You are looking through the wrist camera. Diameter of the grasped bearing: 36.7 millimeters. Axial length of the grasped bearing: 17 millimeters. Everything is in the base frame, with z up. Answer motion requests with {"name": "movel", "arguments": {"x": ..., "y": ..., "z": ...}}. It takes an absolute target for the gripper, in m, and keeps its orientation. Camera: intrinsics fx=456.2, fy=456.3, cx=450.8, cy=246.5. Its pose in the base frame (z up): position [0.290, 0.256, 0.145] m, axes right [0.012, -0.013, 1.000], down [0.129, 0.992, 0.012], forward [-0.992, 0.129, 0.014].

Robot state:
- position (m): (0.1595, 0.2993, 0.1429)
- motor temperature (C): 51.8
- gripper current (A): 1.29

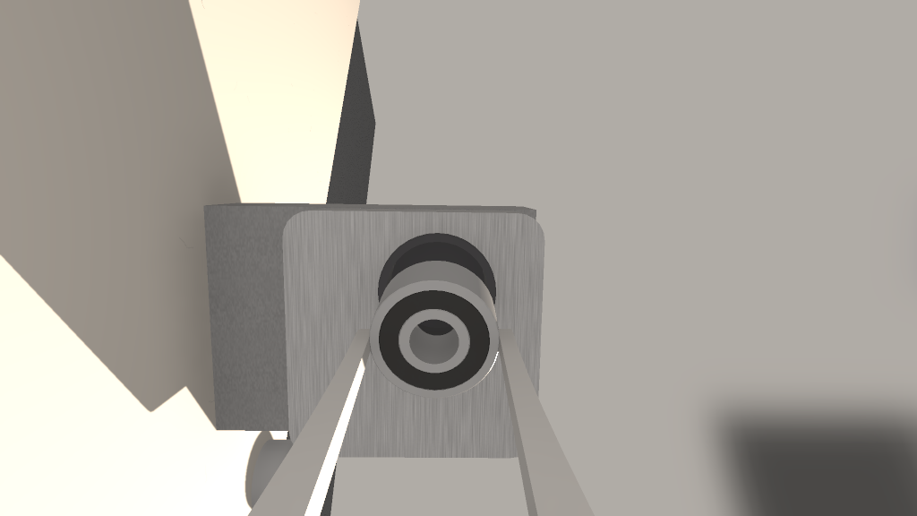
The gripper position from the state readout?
(0.1595, 0.2993, 0.1429)
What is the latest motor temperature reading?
51.8 C
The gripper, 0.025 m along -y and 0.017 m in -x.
{"name": "movel", "arguments": {"x": 0.1425, "y": 0.2743, "z": 0.1429}}
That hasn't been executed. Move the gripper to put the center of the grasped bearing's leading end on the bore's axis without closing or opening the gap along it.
{"name": "movel", "arguments": {"x": 0.1595, "y": 0.2970, "z": 0.1426}}
